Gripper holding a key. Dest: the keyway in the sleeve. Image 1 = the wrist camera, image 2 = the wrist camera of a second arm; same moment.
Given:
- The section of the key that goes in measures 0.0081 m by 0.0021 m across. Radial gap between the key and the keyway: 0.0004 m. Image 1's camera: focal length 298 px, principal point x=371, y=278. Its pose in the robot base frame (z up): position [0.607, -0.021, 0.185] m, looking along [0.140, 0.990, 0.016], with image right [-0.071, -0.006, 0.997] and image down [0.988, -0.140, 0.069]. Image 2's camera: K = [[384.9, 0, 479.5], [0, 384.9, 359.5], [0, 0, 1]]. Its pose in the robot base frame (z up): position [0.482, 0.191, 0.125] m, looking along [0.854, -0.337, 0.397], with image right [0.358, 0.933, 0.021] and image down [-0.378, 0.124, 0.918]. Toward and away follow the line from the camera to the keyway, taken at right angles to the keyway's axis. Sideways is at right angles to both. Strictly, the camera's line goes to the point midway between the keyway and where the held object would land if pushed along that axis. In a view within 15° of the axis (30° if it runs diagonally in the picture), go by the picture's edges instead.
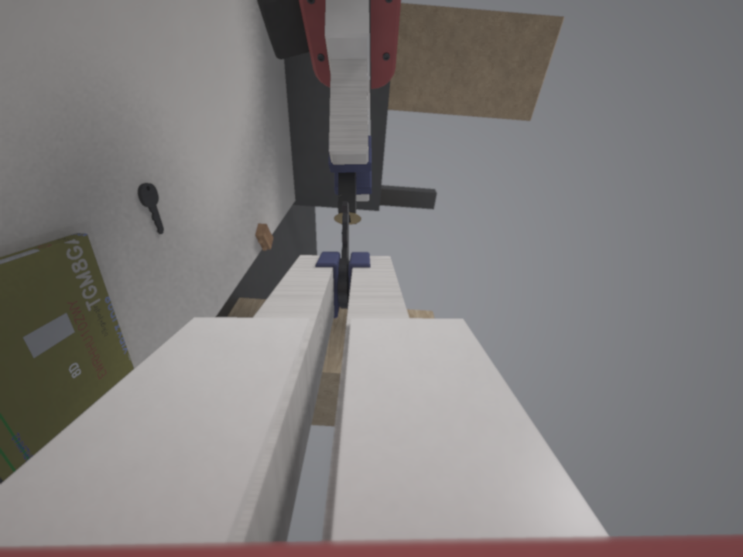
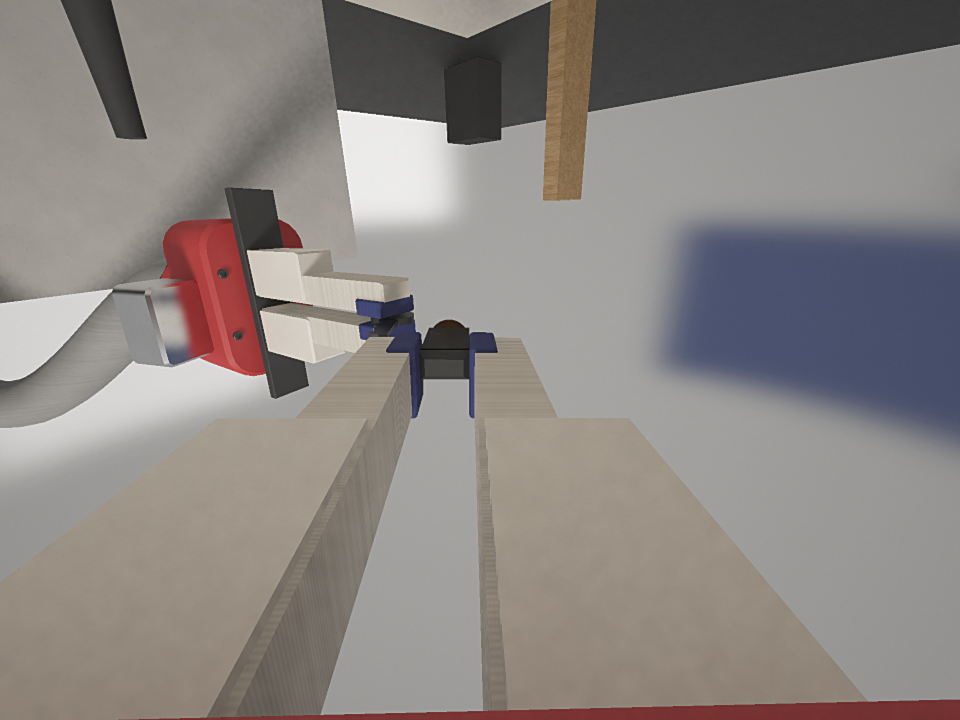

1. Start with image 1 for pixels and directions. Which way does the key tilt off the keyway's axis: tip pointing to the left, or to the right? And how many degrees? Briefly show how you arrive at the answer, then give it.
Tip at x=345, y=202
30 mm back along its center line: x=345, y=273
If it were straight, that would be at x=345, y=273
The difference has a component of 0.1 px to the right
At about 2.61 px/mm, that's 0.1 / 2.61 = 0.0 mm
Its tail end leans asin(0.0 / 30) = 0° that way
So: 0 deg

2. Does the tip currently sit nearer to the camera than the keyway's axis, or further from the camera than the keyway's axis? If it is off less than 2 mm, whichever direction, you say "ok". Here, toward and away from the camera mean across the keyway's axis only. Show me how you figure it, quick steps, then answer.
Image 1: tip at x=345, y=202, keyway at x=347, y=218
Image 2: tip at x=375, y=337, keyway at x=449, y=338
Let g be the gap along the axis, d the offset away from image 1's camera, and s the offset to the right in image 1
s ≈ -1.0 mm
In image 1 it looks -6.5 mm out along the axis: 0.9 g + 0.44 d = -6.5
In image 2 it looks -27.4 mm across the axis (right is positive): 0.96 d + 0.26 s = -27.4
Solving: g = 6.6 mm, d = -28.3 mm
So: nearer
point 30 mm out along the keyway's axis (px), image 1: x=347, y=276
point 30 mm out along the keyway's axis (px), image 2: x=452, y=319
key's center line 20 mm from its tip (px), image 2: x=386, y=324
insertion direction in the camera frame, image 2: [0.03, 0.32, -0.95]
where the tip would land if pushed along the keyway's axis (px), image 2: x=370, y=341
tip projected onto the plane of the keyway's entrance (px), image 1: x=345, y=188
